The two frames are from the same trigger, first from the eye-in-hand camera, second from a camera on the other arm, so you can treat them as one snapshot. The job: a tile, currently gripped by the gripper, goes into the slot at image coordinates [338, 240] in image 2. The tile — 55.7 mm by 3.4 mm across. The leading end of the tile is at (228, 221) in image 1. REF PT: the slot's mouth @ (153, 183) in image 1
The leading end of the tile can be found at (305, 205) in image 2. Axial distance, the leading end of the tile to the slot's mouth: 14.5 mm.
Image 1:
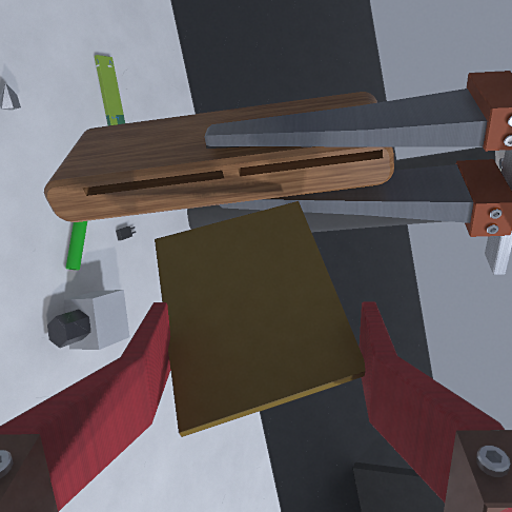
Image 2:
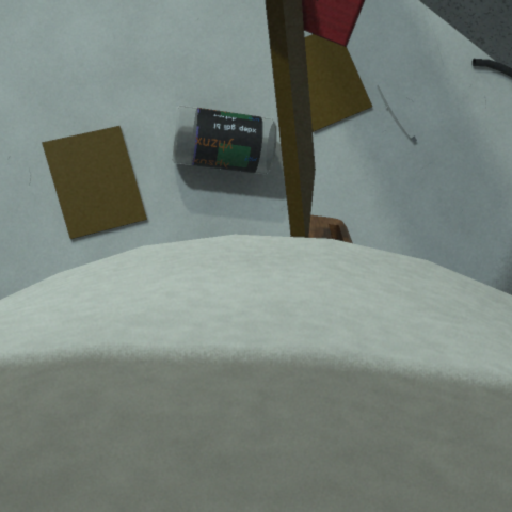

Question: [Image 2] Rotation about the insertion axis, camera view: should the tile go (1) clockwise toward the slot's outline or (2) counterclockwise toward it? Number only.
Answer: 2
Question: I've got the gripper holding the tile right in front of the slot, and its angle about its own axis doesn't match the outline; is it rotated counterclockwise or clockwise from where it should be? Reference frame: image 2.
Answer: It's rotated 3° clockwise from where it should be.
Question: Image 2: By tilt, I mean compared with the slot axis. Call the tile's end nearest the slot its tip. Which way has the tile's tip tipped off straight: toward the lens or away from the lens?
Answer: Away from the lens, by 15°.
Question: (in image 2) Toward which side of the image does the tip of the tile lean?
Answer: Right
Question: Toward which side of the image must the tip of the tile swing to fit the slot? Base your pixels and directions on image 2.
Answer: Left
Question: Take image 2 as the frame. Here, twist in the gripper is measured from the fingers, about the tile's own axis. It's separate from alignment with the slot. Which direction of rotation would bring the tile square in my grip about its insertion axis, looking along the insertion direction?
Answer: Clockwise
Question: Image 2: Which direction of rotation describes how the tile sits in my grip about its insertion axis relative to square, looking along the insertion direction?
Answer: Counterclockwise
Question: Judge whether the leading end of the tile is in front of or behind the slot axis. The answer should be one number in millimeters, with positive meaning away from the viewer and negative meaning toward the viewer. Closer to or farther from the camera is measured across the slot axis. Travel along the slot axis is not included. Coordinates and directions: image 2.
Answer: -29.7
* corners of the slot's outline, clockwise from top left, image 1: (82, 187), (222, 170), (224, 178), (86, 195)
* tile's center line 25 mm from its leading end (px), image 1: (242, 273)
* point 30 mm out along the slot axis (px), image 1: (133, 231)
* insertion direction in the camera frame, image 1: [-0.02, -0.58, 0.81]
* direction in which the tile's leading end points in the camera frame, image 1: [-0.30, -0.68, 0.67]
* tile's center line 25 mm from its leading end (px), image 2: (297, 114)
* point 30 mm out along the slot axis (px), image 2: (351, 147)
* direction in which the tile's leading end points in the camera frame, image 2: [0.10, 0.88, 0.47]
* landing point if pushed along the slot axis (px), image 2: (299, 257)
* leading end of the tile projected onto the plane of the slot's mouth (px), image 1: (232, 199)
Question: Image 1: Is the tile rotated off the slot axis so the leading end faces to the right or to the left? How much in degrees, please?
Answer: 18° left
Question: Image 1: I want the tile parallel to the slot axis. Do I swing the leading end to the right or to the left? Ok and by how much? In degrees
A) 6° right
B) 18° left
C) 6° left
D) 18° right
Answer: D
